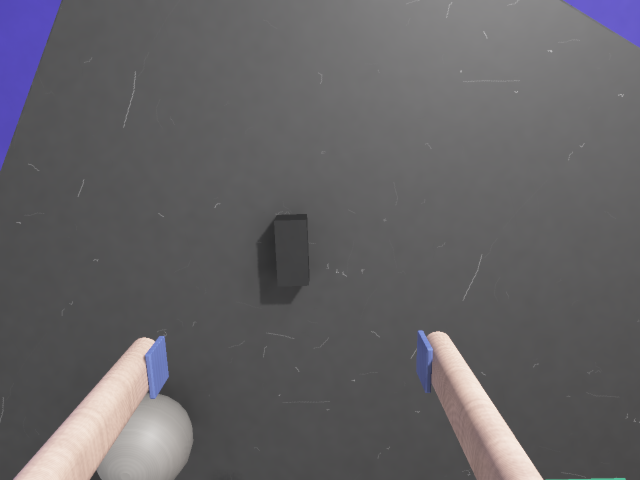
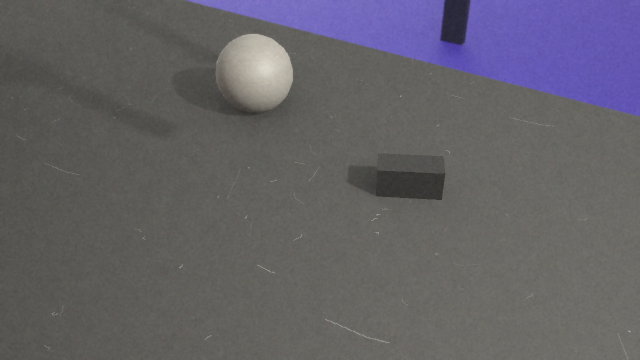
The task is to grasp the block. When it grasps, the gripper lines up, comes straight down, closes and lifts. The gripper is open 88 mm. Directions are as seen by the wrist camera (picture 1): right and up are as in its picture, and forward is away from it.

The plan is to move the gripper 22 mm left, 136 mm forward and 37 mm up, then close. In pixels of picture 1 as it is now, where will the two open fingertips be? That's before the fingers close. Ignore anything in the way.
(205, 246) and (339, 243)

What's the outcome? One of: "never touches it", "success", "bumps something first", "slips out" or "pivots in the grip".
success

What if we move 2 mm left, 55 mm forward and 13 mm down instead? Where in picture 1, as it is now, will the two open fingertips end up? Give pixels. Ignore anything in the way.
(203, 353) and (388, 349)

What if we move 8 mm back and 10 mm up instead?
(158, 334) and (421, 328)

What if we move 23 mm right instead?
(231, 356) and (481, 350)

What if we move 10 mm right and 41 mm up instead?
(195, 240) and (444, 235)
